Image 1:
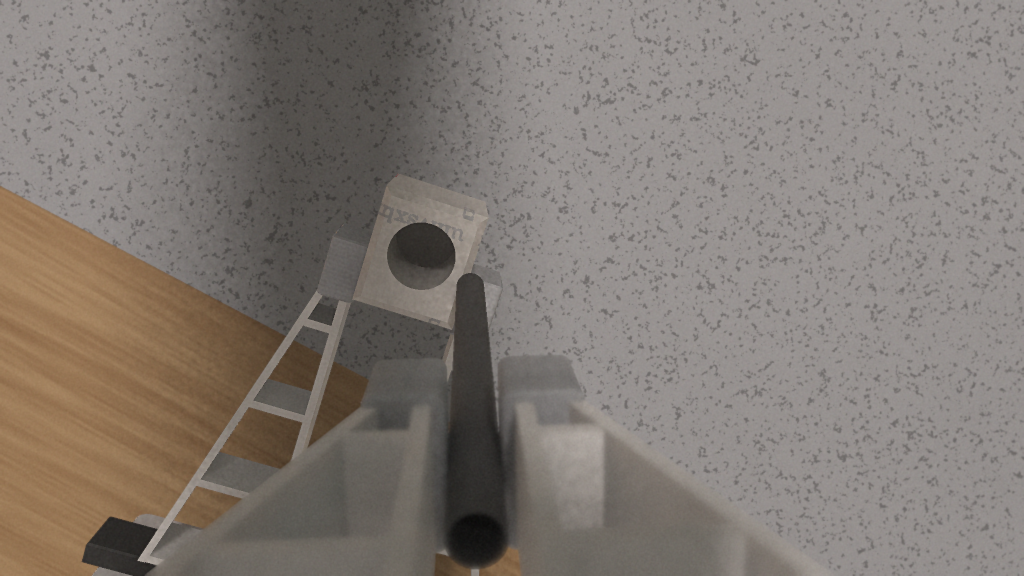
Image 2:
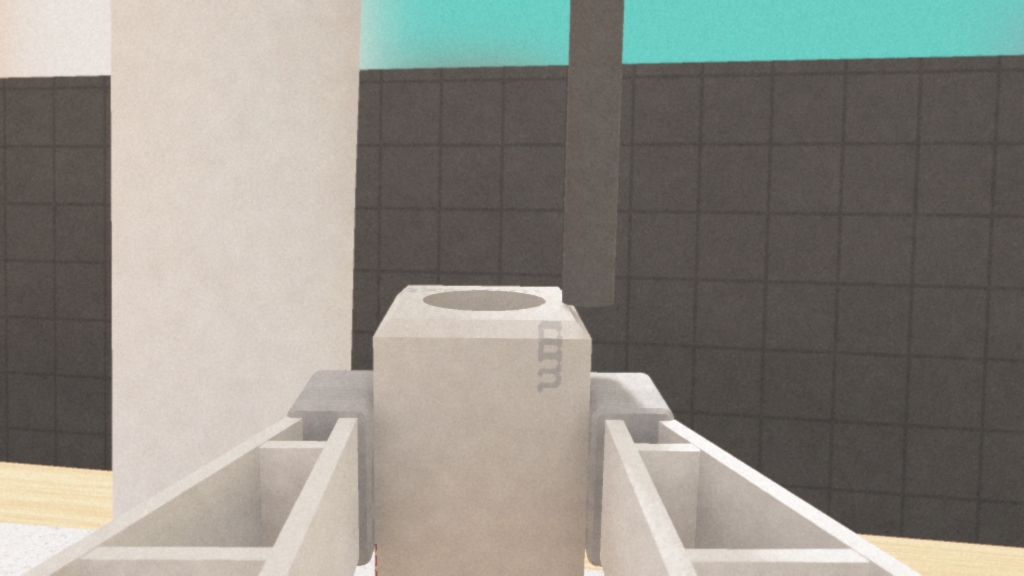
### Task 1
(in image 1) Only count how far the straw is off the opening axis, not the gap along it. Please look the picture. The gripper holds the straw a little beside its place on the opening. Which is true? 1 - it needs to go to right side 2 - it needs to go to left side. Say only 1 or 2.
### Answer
2
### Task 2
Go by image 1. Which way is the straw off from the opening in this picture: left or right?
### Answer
right
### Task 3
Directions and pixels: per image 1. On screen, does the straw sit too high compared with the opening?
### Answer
No
